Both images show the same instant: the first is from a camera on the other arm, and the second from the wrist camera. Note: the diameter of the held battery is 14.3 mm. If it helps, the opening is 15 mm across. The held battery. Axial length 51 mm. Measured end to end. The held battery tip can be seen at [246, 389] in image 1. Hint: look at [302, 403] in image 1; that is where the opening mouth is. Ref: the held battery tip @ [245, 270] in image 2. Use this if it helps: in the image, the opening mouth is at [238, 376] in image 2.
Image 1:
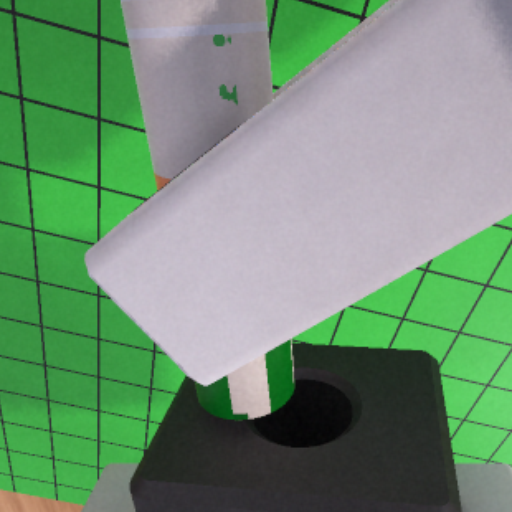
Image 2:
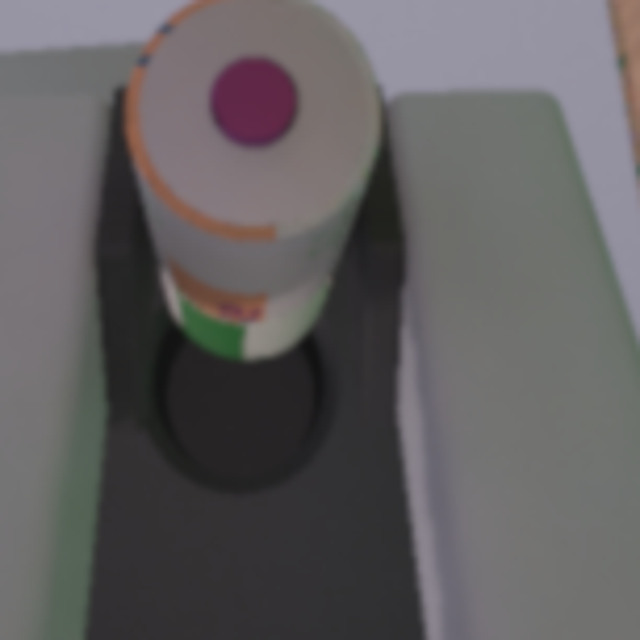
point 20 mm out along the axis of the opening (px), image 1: [298, 282]
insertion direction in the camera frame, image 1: [0.02, 0.86, 0.51]
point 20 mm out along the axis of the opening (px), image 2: [235, 355]
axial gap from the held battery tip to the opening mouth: 1 mm
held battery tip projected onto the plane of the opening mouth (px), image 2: [246, 272]
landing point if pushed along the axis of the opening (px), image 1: [247, 397]

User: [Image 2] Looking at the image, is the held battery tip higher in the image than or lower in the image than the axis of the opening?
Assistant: higher

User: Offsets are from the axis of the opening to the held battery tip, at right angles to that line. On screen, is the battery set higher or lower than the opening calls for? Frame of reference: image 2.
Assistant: higher

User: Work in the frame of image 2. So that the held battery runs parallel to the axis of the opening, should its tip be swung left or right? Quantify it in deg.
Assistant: right, 1°

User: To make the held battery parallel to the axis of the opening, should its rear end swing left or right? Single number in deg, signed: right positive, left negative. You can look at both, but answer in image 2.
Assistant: -1

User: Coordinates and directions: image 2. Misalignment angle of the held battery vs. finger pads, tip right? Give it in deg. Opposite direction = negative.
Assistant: -1

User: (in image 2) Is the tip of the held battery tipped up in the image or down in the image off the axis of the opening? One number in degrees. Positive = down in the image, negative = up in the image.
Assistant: 2

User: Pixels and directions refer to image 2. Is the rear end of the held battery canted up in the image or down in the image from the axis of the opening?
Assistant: up

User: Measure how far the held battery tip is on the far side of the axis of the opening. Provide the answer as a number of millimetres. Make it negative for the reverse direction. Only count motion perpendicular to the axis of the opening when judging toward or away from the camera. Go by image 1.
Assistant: 2

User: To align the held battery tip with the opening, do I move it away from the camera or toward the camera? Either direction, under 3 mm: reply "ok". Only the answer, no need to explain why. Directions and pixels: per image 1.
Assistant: ok

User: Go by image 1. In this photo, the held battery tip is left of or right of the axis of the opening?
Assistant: left

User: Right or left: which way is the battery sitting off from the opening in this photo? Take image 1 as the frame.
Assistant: left
